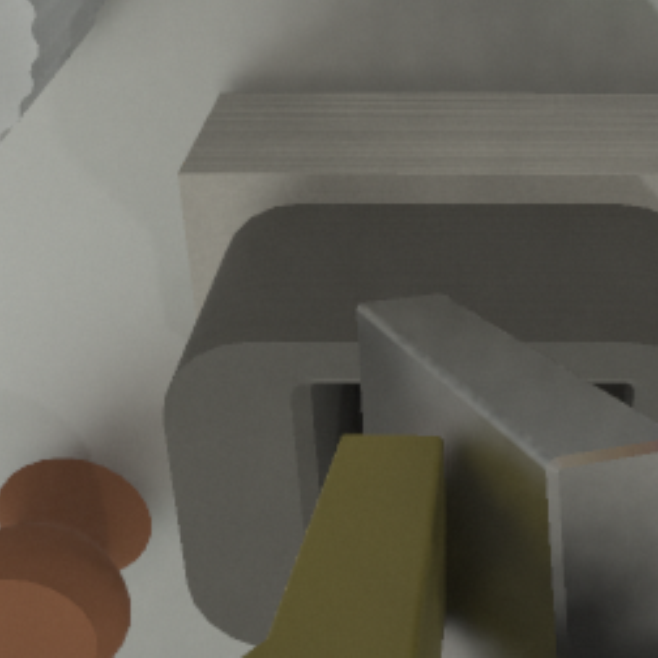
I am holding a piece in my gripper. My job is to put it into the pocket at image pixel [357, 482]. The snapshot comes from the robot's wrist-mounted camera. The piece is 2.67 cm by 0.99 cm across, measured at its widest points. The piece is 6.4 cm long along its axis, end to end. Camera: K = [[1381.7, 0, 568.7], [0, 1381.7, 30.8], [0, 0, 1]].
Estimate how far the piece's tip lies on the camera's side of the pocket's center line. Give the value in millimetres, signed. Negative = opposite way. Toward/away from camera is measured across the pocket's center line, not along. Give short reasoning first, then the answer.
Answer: Tip at (407, 421), pocket at (357, 482)
Gap along the axis ≈ 15.5 mm
Pushed straight in, it lands at (422, 334)
Its miss has a component of 156.0 px toward the camera
Scale that way ≈ 6.66 px/mm
Offset = 156.0 / 6.66 = 23.4 mm
Answer: 23.4
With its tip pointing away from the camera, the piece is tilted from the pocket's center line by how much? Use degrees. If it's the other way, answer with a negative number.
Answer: 29
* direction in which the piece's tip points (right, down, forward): [-0.34, 0.03, 0.94]
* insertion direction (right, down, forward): [0.00, -0.40, 0.92]
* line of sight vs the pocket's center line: 42°
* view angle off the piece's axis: 19°
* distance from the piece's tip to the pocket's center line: 23.8 mm
